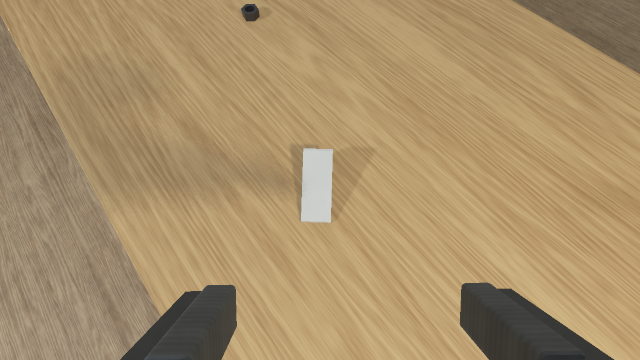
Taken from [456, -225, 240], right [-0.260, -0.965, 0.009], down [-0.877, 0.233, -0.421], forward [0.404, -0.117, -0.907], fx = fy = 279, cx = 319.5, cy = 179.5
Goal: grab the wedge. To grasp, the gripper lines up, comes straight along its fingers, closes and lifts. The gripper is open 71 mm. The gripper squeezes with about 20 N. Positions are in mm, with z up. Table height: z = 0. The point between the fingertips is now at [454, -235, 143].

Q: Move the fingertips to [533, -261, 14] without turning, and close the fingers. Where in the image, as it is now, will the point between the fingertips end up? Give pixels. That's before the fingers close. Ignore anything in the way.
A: [334, 201]

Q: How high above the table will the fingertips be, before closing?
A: 14 mm

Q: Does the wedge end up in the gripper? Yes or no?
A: No

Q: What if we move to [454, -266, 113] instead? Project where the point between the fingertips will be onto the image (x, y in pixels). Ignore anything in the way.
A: [412, 285]

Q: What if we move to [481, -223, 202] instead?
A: [264, 147]

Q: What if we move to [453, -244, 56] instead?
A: [349, 305]

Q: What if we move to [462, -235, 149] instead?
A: [343, 278]
